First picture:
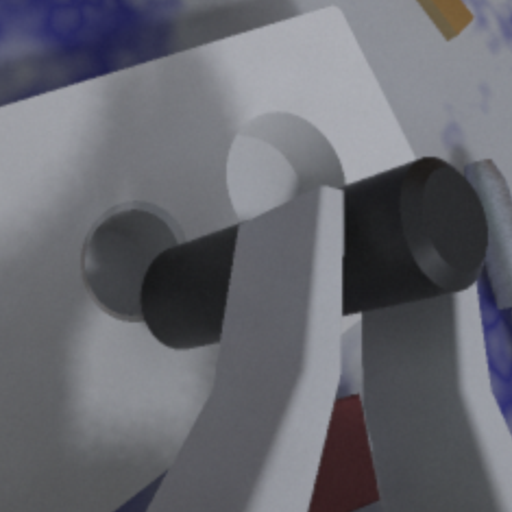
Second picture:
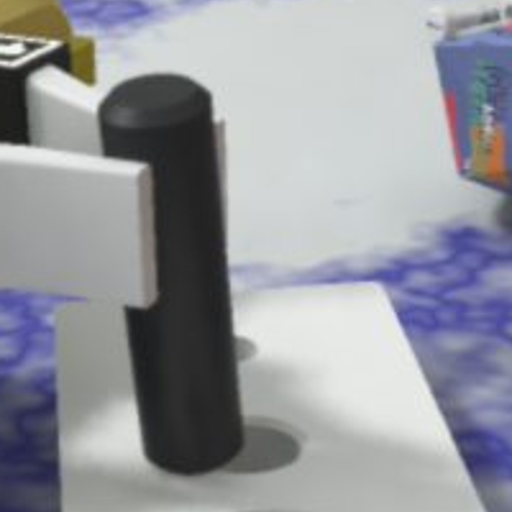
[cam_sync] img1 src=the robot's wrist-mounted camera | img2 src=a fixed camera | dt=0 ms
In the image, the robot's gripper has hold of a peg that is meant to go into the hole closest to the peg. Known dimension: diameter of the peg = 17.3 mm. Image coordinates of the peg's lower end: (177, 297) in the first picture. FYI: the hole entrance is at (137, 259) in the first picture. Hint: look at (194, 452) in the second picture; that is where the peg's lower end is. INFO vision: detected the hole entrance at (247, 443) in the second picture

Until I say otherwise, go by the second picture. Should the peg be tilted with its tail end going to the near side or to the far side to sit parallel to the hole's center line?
Far side

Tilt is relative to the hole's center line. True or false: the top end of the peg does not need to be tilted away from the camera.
False
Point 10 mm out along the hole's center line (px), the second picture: (246, 391)
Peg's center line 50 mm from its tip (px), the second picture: (163, 183)
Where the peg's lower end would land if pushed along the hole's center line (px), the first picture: (174, 298)
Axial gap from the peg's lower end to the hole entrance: 0.9 mm
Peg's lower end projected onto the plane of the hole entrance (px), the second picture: (194, 457)
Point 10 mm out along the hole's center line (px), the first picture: (162, 246)

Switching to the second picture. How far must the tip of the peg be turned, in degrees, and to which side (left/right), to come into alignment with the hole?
4 degrees, left

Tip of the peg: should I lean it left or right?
Left.
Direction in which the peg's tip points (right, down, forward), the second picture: [0.11, 0.83, 0.55]
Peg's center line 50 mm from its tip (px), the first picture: (374, 241)
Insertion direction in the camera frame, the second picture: [0.05, 0.88, 0.47]

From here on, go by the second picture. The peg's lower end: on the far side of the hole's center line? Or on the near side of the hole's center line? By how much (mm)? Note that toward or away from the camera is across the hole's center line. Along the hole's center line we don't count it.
Near side, 4.4 mm
